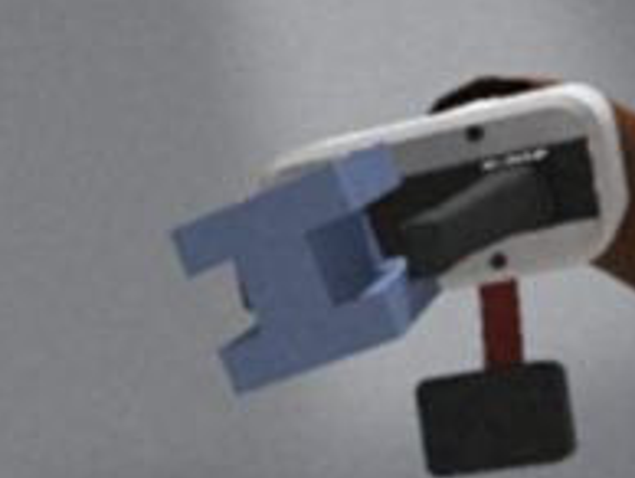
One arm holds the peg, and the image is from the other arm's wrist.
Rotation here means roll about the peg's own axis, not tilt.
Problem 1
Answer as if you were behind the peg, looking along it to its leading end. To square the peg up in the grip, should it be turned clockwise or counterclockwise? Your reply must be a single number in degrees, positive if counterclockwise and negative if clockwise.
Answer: 10
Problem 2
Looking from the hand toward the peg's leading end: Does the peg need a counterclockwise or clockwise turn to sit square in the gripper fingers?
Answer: Counterclockwise
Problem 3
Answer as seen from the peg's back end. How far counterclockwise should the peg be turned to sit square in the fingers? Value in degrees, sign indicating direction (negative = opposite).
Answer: 10
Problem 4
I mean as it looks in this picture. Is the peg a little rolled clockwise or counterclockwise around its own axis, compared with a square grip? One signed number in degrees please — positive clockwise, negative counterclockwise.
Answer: -10
